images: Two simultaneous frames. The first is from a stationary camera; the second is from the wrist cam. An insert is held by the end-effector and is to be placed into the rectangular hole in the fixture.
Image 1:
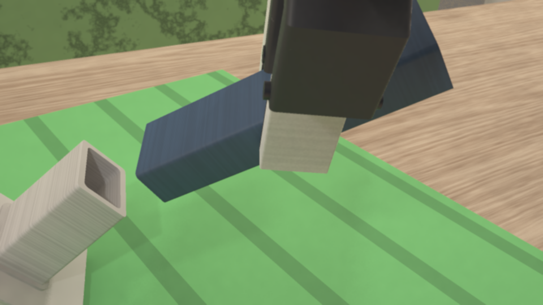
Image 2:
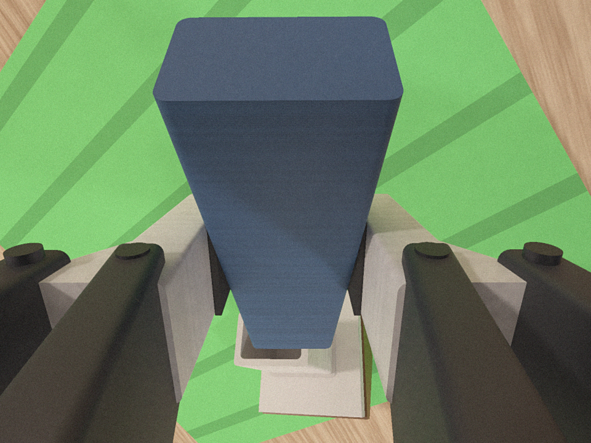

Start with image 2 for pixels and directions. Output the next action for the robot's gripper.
Swing the insert's back end 14 degrees down in the image and 13 degrees away from the camera, pivoting on its leading end. Turn it 3 degrees clockwise, as seen from its back end. Shift the insert 8 mm down in the image and 17 mm away from the camera. Then slide it straight in.
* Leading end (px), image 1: (156, 162)
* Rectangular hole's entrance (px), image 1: (103, 177)
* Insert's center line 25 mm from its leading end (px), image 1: (213, 137)
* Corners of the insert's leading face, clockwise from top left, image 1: (146, 121), (174, 150), (166, 204), (134, 176)
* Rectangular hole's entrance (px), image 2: (271, 337)
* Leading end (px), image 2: (292, 323)
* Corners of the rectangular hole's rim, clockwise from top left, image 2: (243, 317), (302, 315), (301, 359), (239, 358)
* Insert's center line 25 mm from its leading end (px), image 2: (290, 297)
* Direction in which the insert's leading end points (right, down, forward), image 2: [0.01, 0.55, 0.83]
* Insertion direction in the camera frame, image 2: [0.31, 0.42, 0.85]
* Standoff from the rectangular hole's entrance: 27 mm
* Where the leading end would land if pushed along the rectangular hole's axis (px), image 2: (311, 335)
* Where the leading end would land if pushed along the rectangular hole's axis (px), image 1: (103, 206)
